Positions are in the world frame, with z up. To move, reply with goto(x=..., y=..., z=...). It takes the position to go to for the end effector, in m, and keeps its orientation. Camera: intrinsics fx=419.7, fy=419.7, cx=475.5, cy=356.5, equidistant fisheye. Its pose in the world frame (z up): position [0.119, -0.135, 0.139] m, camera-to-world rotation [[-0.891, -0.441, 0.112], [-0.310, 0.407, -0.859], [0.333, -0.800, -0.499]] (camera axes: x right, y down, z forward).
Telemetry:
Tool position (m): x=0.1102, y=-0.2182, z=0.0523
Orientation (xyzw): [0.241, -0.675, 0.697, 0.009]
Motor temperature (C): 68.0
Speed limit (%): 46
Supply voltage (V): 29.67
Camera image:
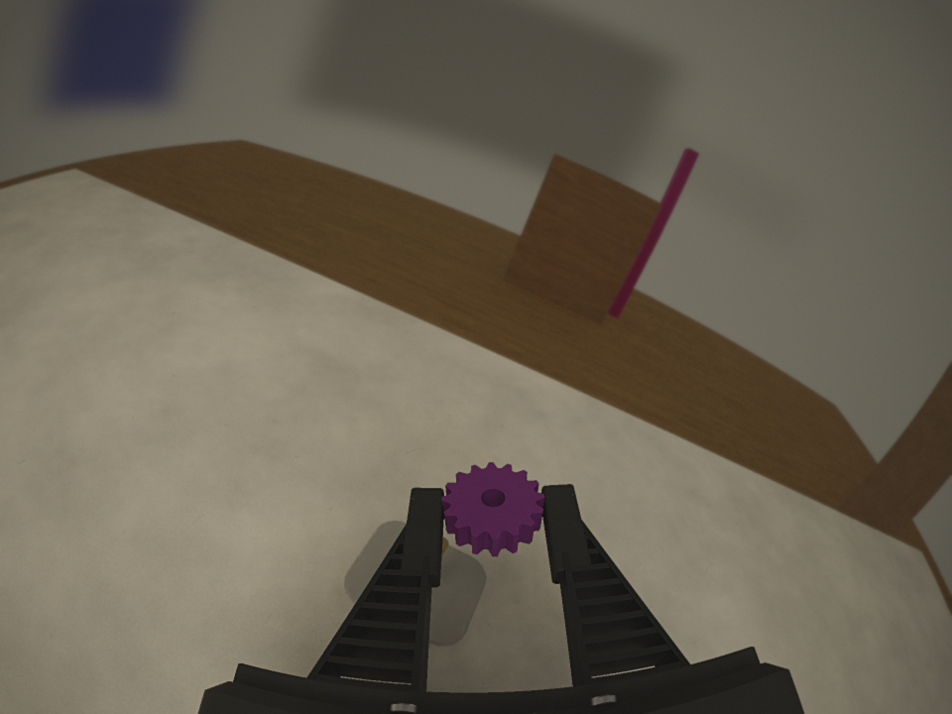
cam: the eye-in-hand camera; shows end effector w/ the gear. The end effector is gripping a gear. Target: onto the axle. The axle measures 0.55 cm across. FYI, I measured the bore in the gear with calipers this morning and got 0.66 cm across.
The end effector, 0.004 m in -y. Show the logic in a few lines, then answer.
Now at x=0.1102, y=-0.2182, z=0.0523
Move by x=0.0000, y=-0.0040, z=0.0000
x: 0.1102 + 0.0000 = 0.1102
y: -0.2182 - 0.0040 = -0.2222
z: 0.0523 + 0.0000 = 0.0523
=> goto(x=0.1102, y=-0.2222, z=0.0523)

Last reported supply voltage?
29.67 V

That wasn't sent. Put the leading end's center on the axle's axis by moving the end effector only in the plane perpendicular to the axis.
goto(x=0.1192, y=-0.2244, z=0.0523)
